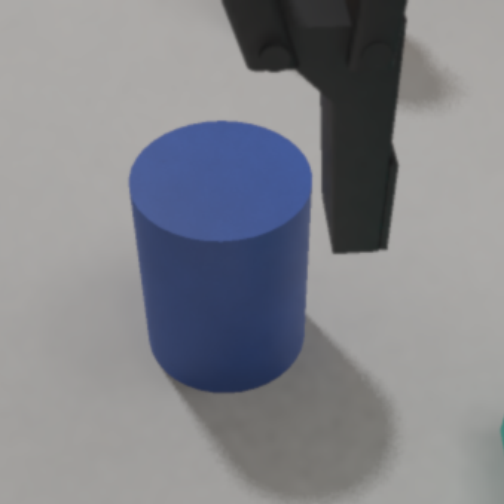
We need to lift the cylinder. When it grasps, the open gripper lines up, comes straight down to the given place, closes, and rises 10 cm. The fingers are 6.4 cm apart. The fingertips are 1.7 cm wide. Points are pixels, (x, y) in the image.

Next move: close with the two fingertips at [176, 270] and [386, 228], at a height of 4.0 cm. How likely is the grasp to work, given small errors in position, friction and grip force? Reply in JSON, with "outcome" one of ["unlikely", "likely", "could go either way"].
{"outcome": "unlikely"}
